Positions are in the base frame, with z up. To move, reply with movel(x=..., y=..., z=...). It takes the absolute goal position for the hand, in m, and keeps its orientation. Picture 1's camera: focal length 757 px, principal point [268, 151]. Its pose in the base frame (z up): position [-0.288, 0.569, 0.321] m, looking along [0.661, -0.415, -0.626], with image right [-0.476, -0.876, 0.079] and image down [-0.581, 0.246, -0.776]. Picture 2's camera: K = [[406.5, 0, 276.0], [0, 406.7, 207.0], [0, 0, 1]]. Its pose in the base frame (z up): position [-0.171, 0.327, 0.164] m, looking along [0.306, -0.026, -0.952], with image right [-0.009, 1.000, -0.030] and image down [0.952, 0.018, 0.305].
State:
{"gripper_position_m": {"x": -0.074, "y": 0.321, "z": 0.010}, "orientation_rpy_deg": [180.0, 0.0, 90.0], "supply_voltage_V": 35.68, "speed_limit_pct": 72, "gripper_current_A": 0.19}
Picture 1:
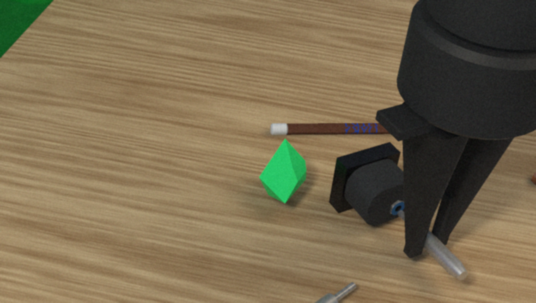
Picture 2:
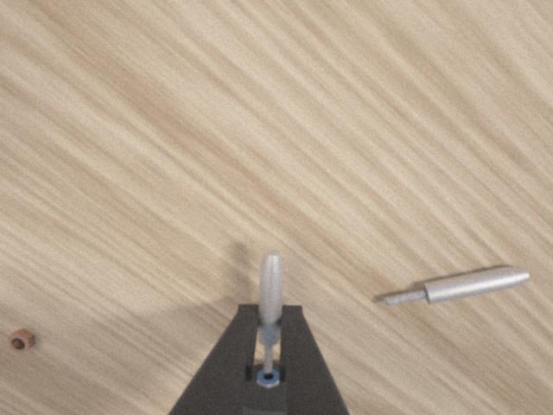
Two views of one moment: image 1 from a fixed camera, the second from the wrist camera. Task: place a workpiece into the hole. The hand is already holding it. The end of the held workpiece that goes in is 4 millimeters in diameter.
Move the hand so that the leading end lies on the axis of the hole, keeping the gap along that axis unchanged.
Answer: movel(x=-0.074, y=0.321, z=0.012)
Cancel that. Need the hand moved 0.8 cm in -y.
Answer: movel(x=-0.074, y=0.313, z=0.010)
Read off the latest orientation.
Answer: [180.0, 0.0, 90.0]
